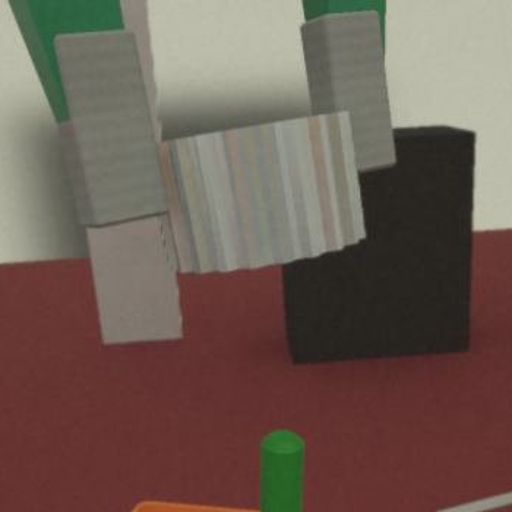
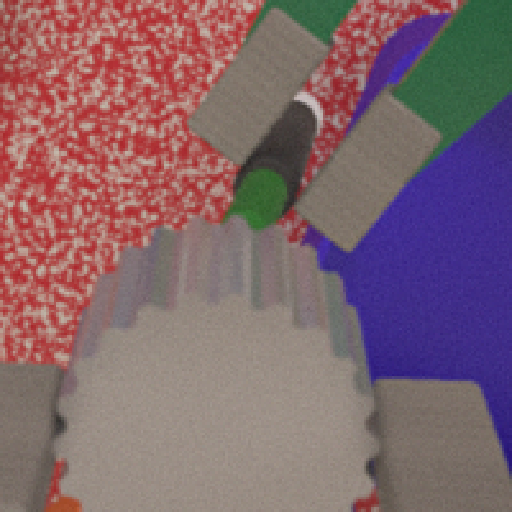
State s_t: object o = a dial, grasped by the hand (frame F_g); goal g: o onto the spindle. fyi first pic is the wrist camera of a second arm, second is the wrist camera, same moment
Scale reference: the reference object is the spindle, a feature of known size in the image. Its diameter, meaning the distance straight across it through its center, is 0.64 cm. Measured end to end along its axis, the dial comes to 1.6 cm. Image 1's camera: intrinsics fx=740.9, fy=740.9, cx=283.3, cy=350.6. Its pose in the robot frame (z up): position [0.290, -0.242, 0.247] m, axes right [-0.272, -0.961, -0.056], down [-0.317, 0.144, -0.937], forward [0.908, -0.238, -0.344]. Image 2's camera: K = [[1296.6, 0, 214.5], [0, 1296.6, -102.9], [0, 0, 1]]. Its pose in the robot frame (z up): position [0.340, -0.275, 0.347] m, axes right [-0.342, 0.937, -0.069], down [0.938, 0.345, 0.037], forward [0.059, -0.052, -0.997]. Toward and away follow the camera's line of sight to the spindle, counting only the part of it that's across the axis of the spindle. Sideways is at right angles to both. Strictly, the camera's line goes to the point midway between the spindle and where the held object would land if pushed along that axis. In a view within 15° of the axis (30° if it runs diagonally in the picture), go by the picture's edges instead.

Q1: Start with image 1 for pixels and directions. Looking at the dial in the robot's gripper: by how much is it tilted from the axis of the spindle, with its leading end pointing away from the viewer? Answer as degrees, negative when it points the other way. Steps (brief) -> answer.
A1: If it were straight, the dial would be seen about 77° from end-on
It's seen about 82° from end-on
Its tail end leans 82 - 77 = 5° away from the viewer, so its leading end points toward the viewer
Final answer: -5

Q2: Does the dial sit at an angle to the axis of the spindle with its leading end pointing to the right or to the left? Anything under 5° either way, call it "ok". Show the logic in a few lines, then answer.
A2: Leading end at [266, 249]
10 mm back along its center line: [254, 176]
If it were straight, that would be at [268, 175]
The difference has a component of 13.8 px to the left
At about 7.49 px/mm, that's 13.8 / 7.49 = 1.8 mm
Its tail end leans asin(1.8 / 10) = 10° that way, so its leading end points to the right
Final answer: right

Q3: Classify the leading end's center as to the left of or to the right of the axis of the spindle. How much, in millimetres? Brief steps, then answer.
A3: Leading end at [266, 249], spindle at [282, 436]
Gap along the axis ≈ 27.3 mm
Pushed straight on, it lands at [263, 427]
Its miss has a component of 19.6 px to the left
Scale that way ≈ 6.7 px/mm
Offset = 19.6 / 6.7 = 2.9 mm
Final answer: left, 2.9 mm

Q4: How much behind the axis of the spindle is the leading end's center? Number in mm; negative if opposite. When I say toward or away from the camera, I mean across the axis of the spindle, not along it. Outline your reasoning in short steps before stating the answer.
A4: Image 1: leading end at [266, 249], spindle at [282, 436]
Image 2: leading end at [219, 350], spindle at [242, 239]
Let g be the gap along the axis, d the offset away from image 1's camera, and s the offset to the right in image 1
s ≈ -2.9 mm
In image 1 it looks 25.5 mm out along the axis: 0.89 g + 0.46 d + 0.01 s = 25.5
In image 2 it looks 10.3 mm out along the axis: 0.26 g + 0.94 d - 0.2 s = 10.3
Solving: g = 27.2 mm, d = 2.8 mm
Final answer: 2.8
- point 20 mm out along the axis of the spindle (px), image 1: [286, 306]
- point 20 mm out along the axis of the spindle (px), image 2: [221, 286]
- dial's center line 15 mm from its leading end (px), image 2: [216, 438]
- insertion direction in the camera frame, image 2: [0.13, 0.02, 0.99]
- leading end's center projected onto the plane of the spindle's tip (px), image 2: [248, 273]
